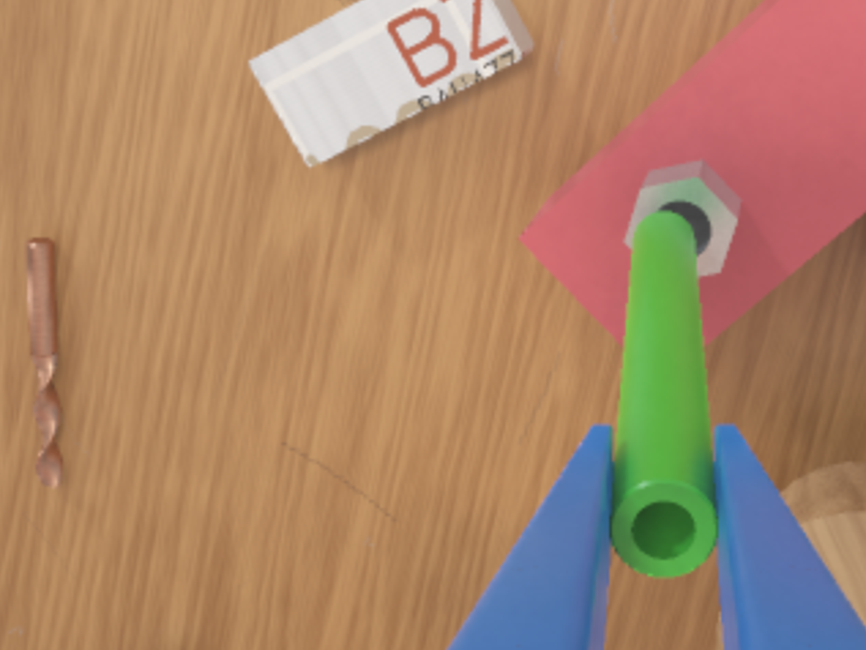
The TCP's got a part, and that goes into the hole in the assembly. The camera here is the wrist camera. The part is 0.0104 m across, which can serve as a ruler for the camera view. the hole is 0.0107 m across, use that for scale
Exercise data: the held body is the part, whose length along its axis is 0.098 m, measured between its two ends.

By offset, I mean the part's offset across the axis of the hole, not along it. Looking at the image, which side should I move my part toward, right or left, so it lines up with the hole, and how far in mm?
Right, 2.1 mm
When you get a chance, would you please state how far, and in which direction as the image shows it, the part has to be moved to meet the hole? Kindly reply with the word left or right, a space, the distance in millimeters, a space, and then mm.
right 2.1 mm
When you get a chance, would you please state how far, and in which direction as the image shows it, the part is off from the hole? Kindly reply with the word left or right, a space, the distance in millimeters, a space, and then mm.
left 2.1 mm
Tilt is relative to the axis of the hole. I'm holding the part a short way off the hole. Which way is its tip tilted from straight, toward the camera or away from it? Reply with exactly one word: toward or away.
away
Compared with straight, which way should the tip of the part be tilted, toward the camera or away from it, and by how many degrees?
Toward the camera, 2°
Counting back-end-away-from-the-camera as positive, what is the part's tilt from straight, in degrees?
-2 degrees
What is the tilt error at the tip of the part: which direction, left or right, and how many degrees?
Left, 5°
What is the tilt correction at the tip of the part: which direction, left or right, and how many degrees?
Right, 5°
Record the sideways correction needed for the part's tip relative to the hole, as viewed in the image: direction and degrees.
Right, 5°
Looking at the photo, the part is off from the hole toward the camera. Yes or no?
No
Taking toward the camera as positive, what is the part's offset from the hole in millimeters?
-1.6 mm
